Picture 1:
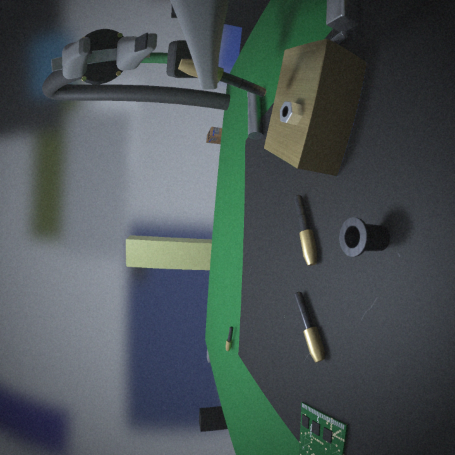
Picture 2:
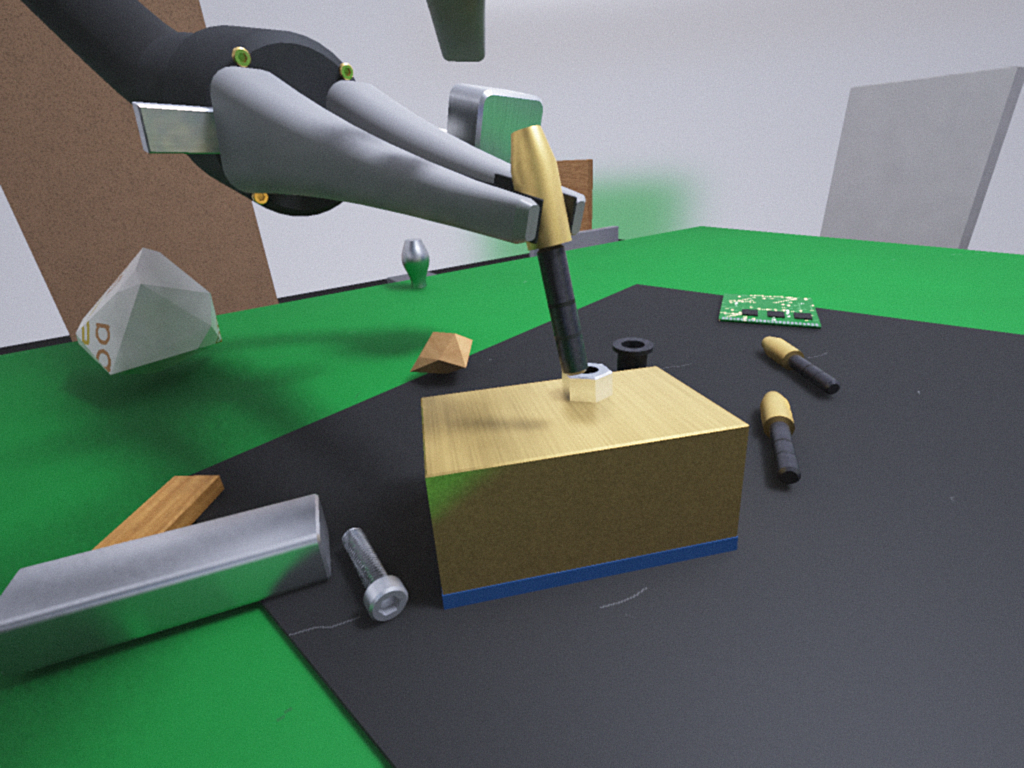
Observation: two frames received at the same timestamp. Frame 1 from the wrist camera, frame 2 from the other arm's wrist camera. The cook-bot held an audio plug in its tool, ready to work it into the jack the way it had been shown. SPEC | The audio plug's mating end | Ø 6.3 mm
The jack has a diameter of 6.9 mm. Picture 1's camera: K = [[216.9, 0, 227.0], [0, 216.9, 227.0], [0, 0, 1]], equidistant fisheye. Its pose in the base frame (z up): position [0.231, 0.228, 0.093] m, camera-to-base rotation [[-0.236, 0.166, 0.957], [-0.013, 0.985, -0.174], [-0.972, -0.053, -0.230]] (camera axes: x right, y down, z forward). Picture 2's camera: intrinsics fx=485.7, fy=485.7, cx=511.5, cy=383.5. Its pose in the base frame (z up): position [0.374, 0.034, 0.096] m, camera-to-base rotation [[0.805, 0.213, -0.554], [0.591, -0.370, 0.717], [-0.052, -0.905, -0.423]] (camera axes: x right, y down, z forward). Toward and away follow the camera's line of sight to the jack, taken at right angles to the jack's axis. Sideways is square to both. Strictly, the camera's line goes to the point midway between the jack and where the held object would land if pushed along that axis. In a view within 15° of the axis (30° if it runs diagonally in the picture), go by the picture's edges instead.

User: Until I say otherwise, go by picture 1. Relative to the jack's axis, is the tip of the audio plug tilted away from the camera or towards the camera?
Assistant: away

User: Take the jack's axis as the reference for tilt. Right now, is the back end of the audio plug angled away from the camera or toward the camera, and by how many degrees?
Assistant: Toward the camera, 4 degrees

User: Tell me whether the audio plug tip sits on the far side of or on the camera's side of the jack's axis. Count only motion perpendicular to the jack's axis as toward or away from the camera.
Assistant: far side

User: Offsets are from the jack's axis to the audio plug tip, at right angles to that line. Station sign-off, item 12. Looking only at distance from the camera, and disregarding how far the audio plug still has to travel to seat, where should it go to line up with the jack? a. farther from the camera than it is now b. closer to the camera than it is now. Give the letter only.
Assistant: b

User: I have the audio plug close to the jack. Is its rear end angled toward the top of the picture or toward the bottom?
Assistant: Top

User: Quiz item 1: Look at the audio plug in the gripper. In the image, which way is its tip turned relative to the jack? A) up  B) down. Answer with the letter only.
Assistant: B

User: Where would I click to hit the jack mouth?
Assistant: (285, 111)

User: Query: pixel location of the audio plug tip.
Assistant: (264, 93)

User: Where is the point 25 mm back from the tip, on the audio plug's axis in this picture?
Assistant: (227, 78)

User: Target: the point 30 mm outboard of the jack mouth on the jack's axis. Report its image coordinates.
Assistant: (234, 99)

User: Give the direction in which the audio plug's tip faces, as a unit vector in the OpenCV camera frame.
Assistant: [0.89, 0.09, 0.44]

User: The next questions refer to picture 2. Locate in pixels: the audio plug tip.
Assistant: (575, 372)

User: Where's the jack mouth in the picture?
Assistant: (586, 369)

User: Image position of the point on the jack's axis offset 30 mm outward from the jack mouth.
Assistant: (584, 261)

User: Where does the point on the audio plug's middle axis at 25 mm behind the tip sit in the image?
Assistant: (554, 268)

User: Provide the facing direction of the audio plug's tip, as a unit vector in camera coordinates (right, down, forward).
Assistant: [0.23, 0.93, 0.29]

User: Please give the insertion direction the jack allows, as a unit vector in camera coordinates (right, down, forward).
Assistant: [0.07, 0.93, 0.35]

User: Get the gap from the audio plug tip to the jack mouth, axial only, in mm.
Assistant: 7 mm

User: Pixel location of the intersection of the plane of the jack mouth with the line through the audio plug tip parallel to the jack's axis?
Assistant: (576, 398)

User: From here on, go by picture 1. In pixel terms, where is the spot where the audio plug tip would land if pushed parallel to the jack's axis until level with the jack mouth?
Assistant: (273, 95)

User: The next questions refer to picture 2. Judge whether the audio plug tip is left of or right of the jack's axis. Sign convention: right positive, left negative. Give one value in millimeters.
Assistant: -3

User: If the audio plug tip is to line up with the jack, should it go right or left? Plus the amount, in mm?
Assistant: right, 3 mm

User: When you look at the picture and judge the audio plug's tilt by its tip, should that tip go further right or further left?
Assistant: The tip should go further left.

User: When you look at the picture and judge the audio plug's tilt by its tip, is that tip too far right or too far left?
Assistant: The tip is too far right.
